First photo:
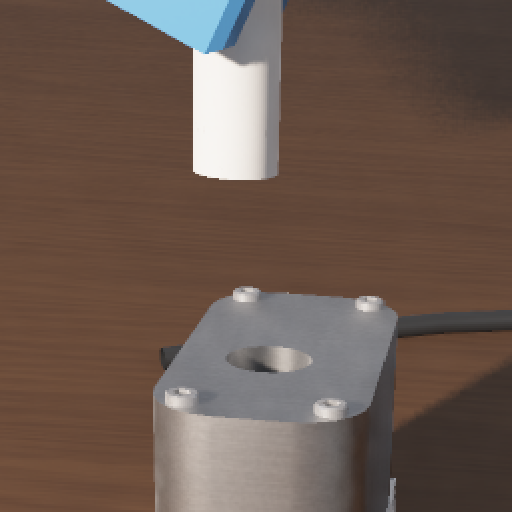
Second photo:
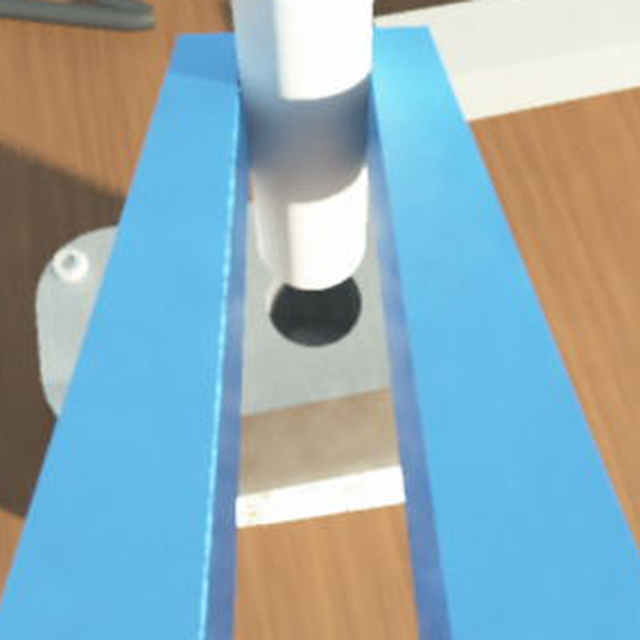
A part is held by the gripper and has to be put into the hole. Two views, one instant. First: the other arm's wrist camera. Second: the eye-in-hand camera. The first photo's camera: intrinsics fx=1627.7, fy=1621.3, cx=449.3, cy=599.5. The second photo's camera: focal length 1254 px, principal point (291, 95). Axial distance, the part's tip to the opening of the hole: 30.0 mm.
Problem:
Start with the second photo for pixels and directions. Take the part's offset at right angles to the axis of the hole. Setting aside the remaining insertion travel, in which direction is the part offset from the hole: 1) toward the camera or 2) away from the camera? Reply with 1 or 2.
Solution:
1
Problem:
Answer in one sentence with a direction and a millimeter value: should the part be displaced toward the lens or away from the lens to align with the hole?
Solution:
It should be displaced 5.9 mm away from the lens.
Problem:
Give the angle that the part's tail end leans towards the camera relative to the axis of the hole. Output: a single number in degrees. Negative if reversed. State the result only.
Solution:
-0.7
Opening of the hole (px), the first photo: (268, 359)
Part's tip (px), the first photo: (235, 171)
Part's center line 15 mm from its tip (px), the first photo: (236, 72)
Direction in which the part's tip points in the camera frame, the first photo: [-0.07, 0.90, 0.44]
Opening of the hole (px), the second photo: (314, 302)
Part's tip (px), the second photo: (311, 240)
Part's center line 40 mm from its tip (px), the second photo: (303, 44)
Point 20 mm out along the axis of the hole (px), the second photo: (311, 237)
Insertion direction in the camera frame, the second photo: [0.03, 0.57, 0.82]
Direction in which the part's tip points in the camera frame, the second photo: [0.03, 0.58, 0.81]
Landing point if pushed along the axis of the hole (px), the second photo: (314, 339)
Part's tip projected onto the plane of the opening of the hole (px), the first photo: (234, 354)
